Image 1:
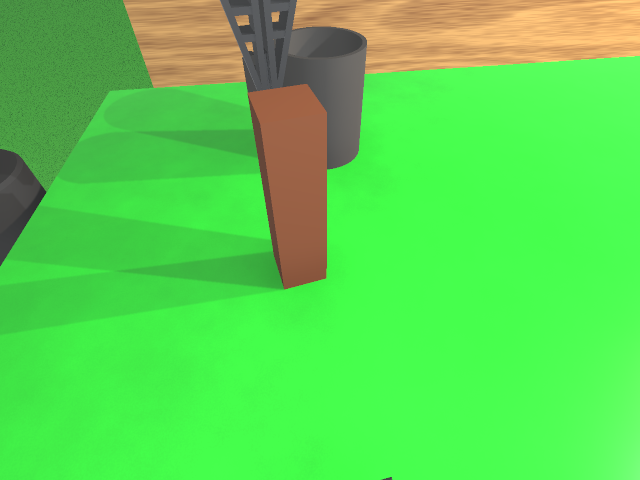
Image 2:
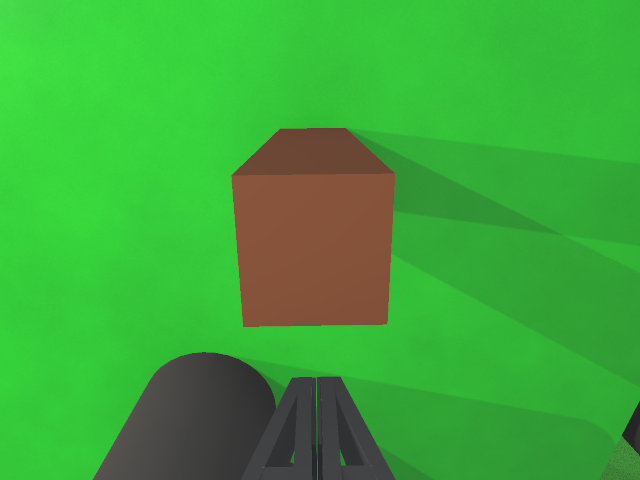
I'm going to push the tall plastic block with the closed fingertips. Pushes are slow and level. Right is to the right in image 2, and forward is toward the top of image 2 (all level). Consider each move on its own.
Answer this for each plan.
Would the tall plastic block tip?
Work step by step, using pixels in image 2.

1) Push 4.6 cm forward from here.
Center of mass: (313, 189)
Path: (316, 397) to (314, 222)
The push is 10.5 cm up, and the edge of the base is 1.5 cm past the center of mass.
Tipping takes table friction over about 0.1, and most tables have more.
Answer: Yes

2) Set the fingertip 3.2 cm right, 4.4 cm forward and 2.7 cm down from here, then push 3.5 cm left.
Center of mass: (313, 189)
Path: (429, 202) to (307, 204)
The push is 7.8 cm up, and the edge of the base is 1.5 cm past the center of mass.
Tipping takes table friction over about 0.2, and most tables have more.
Answer: Yes
